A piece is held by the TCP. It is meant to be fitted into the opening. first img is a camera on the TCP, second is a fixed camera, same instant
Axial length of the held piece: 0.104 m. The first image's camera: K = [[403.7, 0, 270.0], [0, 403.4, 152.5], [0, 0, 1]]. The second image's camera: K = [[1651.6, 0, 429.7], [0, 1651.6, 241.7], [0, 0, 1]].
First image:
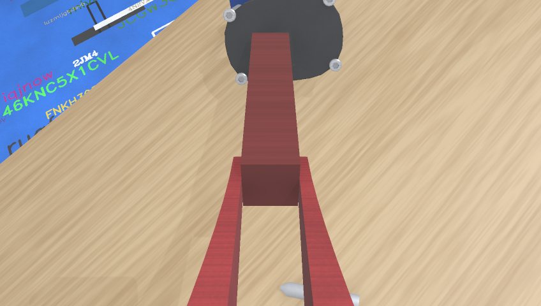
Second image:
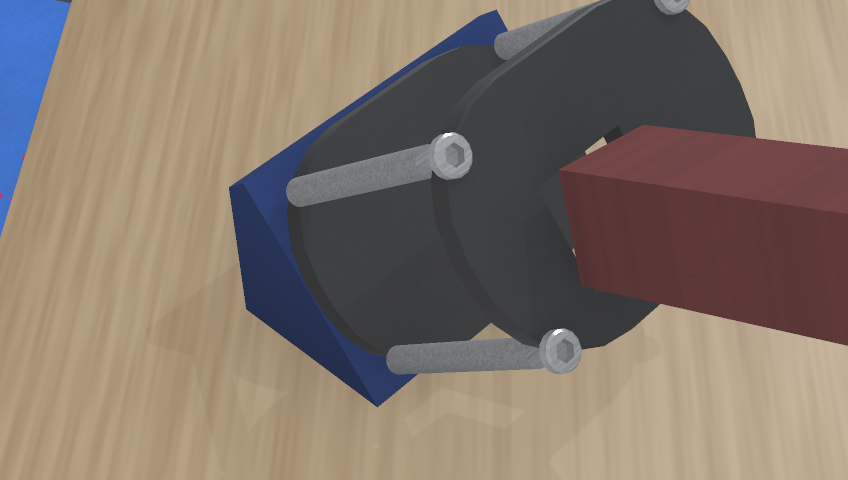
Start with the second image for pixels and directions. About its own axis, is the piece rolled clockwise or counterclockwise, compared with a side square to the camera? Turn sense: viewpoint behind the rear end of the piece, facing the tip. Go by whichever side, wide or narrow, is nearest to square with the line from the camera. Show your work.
Across its tip, its midline runs from (601, 146) to (623, 261)
Square to the camera, that would run from (623, 143) to (602, 266)
So it's rolled about 29° counterclockwise
=> counterclockwise
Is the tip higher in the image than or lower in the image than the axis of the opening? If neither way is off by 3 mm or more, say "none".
none
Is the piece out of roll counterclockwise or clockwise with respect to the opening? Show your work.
Across its tip, its midline runs from (601, 146) to (623, 261)
Matched to the opening, that would run from (595, 151) to (629, 256)
So it's rolled about 9° clockwise
=> clockwise
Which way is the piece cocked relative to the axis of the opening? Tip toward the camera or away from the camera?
toward
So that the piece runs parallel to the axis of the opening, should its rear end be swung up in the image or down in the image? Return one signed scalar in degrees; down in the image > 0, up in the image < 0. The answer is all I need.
-14
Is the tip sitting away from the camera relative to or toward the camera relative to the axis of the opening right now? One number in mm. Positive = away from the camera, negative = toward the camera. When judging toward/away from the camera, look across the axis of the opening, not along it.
-2.7
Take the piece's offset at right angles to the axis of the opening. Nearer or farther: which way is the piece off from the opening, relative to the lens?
Nearer
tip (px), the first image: (270, 49)
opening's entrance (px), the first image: (275, 50)
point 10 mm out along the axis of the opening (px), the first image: (274, 54)
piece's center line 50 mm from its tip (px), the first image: (270, 99)
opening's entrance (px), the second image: (607, 209)
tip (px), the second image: (612, 204)
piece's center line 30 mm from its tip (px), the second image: (773, 231)
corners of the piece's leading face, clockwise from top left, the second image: (558, 169), (643, 124), (663, 237), (581, 286)
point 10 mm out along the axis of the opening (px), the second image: (650, 202)
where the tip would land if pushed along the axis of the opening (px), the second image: (593, 208)
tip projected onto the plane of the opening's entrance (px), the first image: (270, 48)
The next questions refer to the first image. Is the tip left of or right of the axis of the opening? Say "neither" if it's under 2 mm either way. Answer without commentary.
left
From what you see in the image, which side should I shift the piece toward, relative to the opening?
The right
